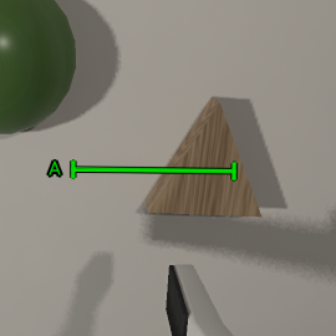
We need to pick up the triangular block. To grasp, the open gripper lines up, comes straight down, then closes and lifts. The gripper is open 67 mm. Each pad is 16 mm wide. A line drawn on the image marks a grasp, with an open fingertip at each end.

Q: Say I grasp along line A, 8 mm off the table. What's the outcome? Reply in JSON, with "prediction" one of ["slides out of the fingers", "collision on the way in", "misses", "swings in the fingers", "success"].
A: {"prediction": "collision on the way in"}
